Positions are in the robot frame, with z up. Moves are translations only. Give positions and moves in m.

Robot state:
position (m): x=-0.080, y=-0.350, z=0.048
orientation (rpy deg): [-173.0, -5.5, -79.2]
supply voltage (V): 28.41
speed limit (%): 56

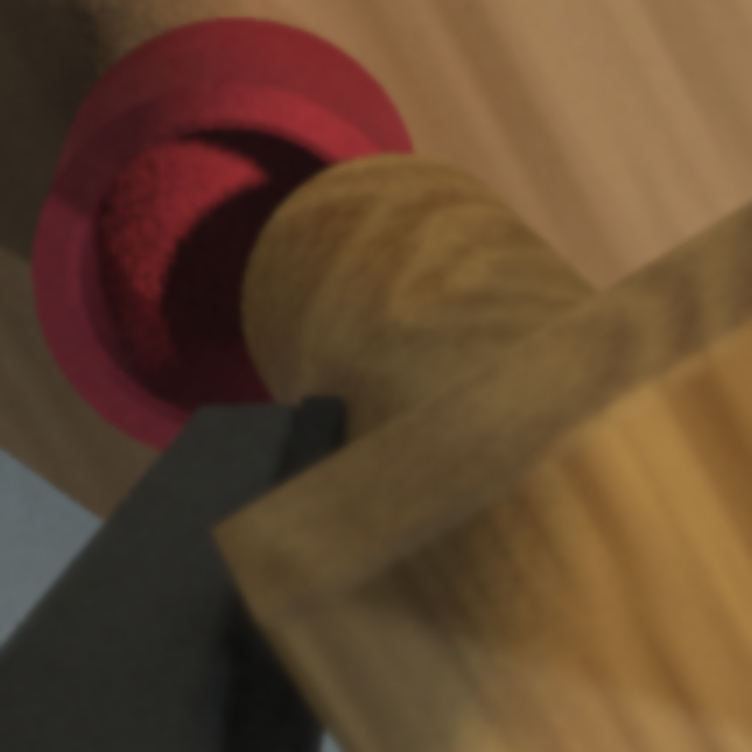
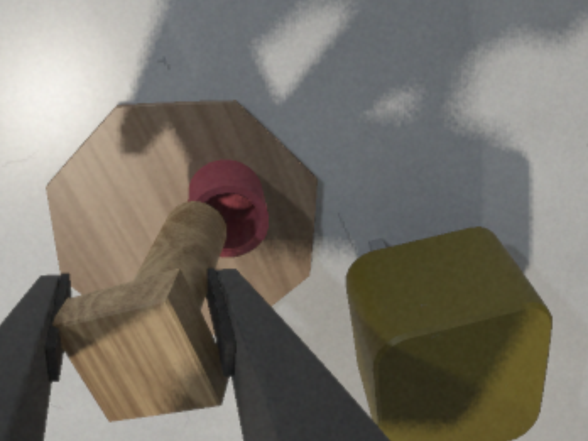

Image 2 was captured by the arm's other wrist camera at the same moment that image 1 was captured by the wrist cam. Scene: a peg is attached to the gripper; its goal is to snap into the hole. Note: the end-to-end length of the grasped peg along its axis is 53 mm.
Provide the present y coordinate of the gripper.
-0.350 m
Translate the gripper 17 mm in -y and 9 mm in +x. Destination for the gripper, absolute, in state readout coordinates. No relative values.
x=-0.071, y=-0.367, z=0.048
